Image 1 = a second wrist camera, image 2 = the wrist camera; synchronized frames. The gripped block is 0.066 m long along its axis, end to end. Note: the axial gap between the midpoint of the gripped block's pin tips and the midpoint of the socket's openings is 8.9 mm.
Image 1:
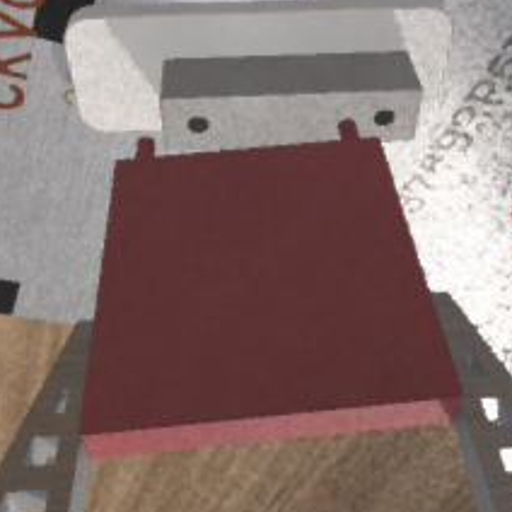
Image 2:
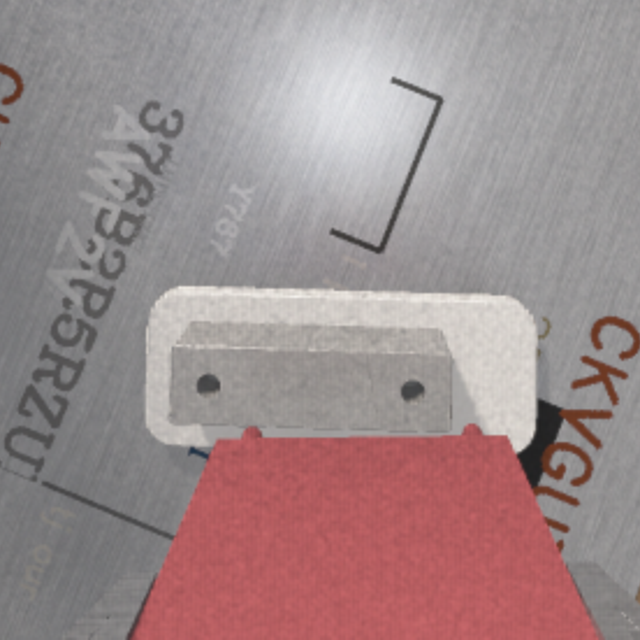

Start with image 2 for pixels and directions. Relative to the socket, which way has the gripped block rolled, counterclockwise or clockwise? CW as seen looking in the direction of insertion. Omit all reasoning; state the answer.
counterclockwise

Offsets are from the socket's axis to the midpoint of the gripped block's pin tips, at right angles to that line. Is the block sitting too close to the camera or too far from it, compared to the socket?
Too far

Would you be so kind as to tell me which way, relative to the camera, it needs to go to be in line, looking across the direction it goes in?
Toward the camera
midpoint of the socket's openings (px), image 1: (292, 121)
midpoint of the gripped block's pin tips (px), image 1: (246, 132)
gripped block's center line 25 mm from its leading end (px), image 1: (254, 216)
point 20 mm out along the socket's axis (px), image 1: (301, 180)
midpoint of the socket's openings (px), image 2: (310, 389)
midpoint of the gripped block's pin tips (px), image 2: (361, 434)
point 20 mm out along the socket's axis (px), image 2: (304, 435)
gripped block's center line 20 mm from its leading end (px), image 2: (362, 492)
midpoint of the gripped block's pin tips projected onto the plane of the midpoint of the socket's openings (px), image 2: (361, 413)
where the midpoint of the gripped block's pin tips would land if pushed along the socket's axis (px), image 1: (245, 107)
